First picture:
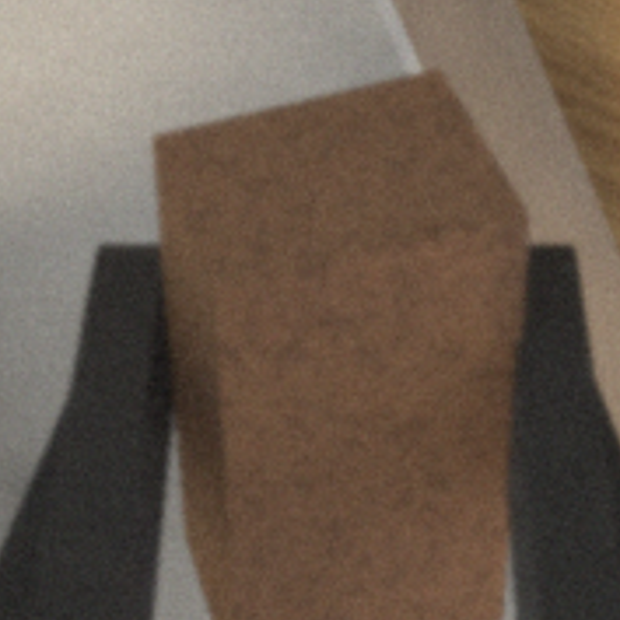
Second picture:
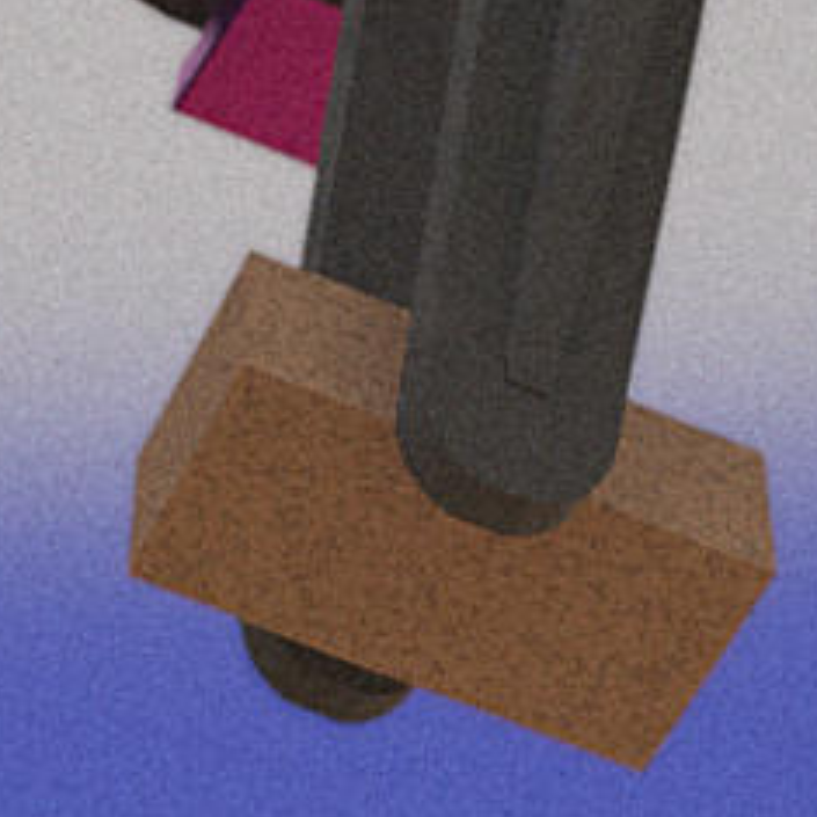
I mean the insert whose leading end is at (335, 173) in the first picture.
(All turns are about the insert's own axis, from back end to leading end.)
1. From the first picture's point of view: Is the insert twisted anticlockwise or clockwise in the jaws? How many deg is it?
Anticlockwise, 20°
